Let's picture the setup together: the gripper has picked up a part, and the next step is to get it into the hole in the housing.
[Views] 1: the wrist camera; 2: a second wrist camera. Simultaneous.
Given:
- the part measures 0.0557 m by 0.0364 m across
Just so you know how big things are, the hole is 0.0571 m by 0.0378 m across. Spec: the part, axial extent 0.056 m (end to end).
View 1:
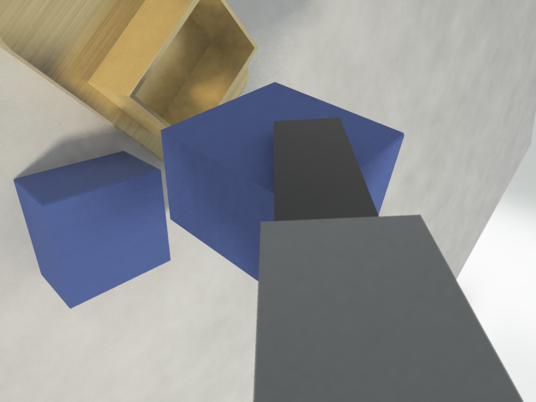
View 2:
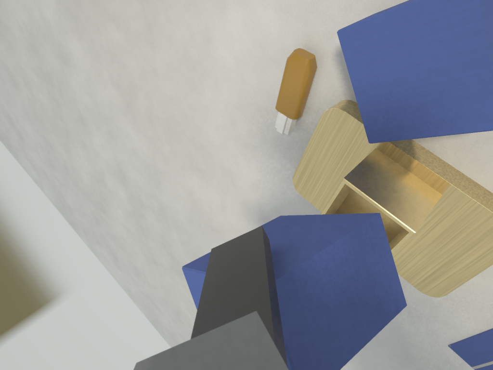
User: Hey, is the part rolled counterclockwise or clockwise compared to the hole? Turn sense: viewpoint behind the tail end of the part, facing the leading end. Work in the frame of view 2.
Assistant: clockwise

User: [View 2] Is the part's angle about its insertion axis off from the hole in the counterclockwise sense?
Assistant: No.
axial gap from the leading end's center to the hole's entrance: 4.0 cm
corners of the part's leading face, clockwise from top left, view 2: [282, 216], [380, 214], [405, 302], [304, 283]
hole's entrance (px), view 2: [351, 237]
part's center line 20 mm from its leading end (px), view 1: [263, 168]
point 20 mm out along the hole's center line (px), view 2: [332, 259]
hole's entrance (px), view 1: [201, 69]
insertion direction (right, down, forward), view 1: [-0.72, -0.33, 0.61]
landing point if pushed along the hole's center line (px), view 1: [164, 124]

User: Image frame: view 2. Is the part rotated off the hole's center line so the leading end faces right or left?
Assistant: right

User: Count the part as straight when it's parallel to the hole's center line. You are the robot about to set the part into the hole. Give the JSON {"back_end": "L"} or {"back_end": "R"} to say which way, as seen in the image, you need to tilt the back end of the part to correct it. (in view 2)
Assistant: {"back_end": "R"}

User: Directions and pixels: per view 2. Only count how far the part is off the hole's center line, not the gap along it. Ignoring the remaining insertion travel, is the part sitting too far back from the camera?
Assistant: No.
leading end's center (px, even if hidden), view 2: [336, 253]
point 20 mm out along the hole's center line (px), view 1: [230, 75]
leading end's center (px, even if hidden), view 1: [223, 147]
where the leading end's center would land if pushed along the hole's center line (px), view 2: [378, 205]
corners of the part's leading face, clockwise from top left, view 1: [161, 130], [272, 83], [266, 158], [170, 216]
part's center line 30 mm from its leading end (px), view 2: [286, 287]

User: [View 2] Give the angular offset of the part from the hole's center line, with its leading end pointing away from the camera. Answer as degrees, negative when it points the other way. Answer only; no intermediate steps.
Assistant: +3

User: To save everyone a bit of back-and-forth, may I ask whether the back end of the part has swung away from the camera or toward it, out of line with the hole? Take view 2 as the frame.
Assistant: Toward

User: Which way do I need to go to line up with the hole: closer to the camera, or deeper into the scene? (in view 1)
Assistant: Deeper into the scene.

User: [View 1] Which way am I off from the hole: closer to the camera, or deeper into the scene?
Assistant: Closer to the camera.
